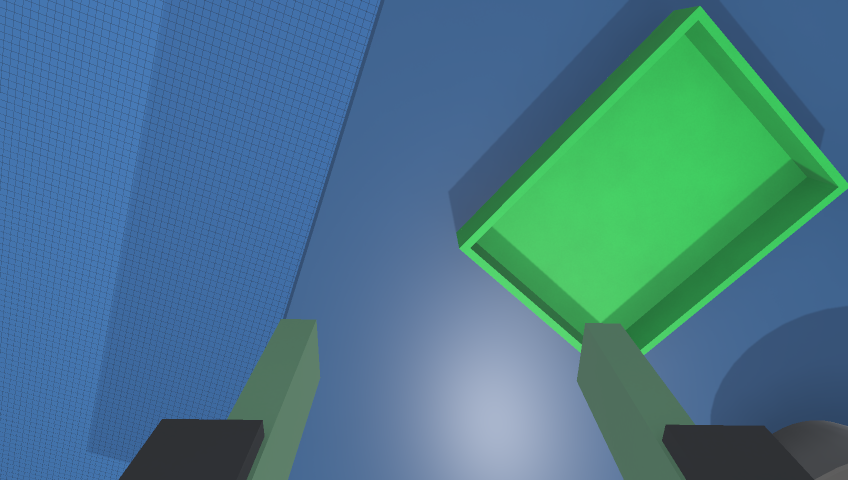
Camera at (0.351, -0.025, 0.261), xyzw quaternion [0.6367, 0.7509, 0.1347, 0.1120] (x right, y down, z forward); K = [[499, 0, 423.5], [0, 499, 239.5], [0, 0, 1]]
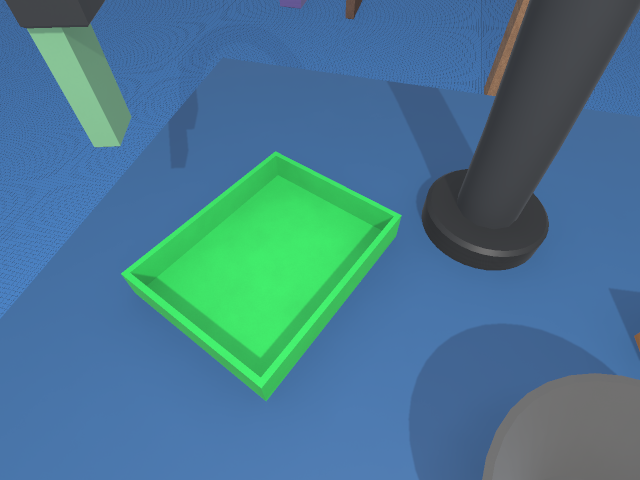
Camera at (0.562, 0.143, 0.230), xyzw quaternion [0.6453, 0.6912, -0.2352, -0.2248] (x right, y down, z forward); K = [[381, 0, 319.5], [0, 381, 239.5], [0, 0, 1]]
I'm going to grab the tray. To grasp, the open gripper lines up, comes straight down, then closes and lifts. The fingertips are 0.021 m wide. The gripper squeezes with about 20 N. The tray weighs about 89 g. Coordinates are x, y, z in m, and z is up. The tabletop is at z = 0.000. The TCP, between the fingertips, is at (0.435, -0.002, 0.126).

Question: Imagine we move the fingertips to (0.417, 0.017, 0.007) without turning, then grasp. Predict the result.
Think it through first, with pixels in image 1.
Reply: Open fingertips: (401, 201) and (556, 203)
Their height above the table: 0.007 m
Way in: clear.
The fingers overlap it by 0.017 m from their tips.
Width at the pads: 0.023 m
Once gripped, the pads press on it head-on.
Weight: about 89 g
Center of mass: (636, 208), 0.075 m horizontally from the middle of where it's gripped
The pads can hold that.
Answer: It's held firmly, and lifts cleanly.
